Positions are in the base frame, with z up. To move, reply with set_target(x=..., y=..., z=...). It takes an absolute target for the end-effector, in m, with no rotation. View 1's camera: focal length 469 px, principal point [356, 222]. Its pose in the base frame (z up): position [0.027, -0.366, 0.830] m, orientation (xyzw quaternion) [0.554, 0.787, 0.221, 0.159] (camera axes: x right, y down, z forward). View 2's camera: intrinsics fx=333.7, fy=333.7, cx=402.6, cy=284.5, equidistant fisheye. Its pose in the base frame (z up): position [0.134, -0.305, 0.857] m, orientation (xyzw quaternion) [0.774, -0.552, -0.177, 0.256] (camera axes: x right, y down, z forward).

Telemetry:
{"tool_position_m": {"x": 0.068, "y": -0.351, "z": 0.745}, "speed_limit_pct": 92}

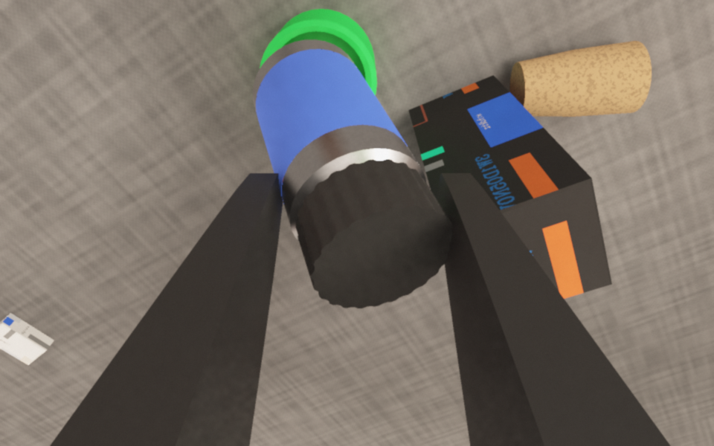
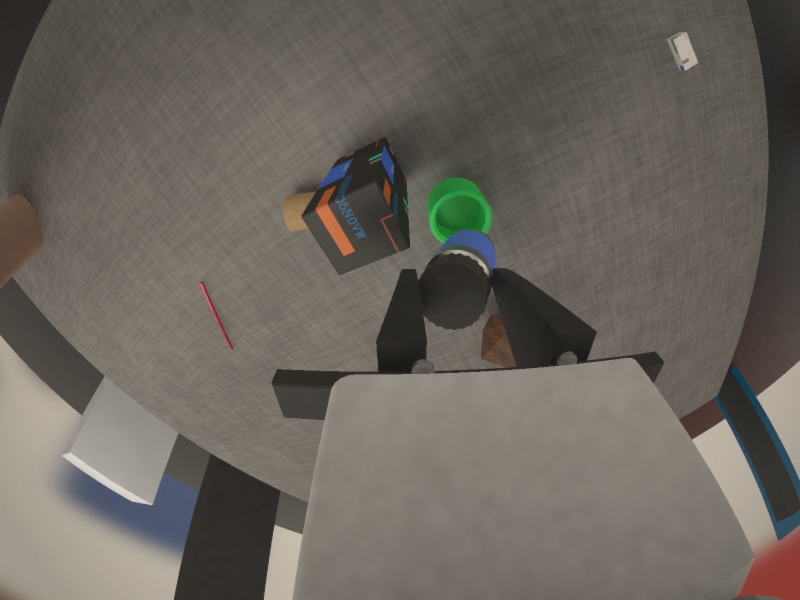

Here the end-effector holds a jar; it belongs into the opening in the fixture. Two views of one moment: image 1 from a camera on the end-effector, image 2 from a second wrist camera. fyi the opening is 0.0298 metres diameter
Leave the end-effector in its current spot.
set_target(x=0.068, y=-0.351, z=0.745)

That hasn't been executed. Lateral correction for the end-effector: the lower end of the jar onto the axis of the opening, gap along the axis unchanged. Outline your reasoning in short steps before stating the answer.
Now at {"x": 0.068, "y": -0.351, "z": 0.745}
Move by {"x": 0.005, "y": 0.003, "z": 0.000}
x: 0.068 + 0.005 = 0.073
y: -0.351 + 0.003 = -0.348
z: 0.745 + 0.000 = 0.745
Answer: set_target(x=0.073, y=-0.348, z=0.745)
